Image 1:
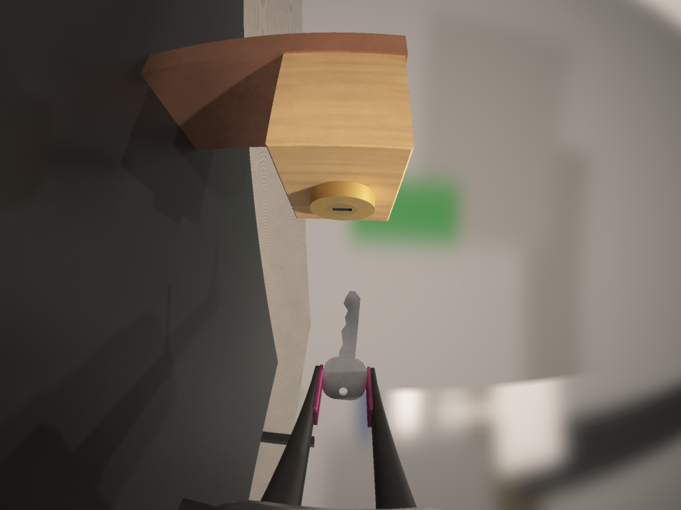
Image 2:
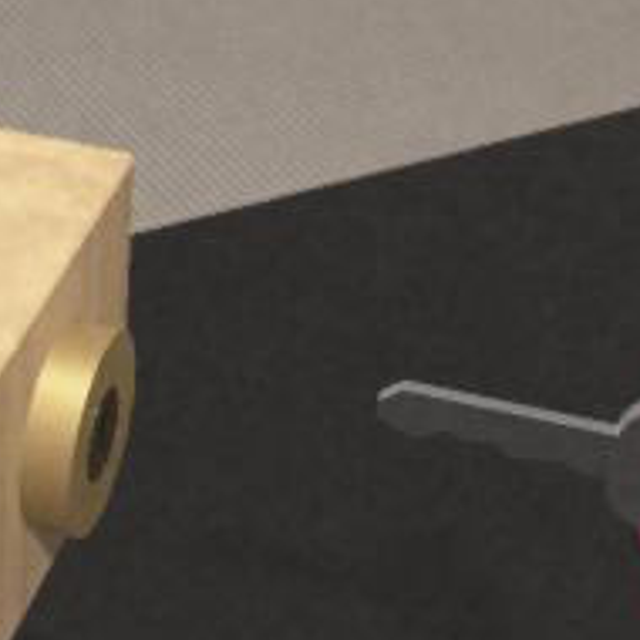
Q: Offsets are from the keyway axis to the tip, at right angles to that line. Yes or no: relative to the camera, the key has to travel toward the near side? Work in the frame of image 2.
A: Yes

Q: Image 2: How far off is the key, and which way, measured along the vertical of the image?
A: 12.9 mm toward the top

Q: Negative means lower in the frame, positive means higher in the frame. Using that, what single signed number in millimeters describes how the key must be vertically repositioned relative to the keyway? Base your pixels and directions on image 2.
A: -12.9 mm

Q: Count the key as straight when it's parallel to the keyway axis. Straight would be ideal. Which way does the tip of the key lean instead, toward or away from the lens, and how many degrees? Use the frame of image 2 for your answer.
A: Toward the lens, 5.6°

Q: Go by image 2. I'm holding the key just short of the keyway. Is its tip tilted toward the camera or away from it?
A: Toward the camera.
